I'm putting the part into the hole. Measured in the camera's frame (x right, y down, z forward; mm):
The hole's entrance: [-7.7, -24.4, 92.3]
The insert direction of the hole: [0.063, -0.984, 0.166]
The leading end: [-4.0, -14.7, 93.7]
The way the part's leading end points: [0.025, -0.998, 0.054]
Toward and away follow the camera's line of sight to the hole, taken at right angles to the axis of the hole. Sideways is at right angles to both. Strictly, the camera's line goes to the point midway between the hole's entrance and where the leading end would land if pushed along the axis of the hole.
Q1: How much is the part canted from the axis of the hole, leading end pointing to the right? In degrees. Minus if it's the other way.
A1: -3

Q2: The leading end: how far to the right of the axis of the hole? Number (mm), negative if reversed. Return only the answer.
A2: 4.5

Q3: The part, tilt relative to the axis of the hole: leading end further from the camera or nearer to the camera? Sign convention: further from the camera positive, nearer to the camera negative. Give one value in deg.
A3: -6

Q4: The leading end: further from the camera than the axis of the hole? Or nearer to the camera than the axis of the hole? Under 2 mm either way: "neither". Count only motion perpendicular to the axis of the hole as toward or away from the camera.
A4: Further
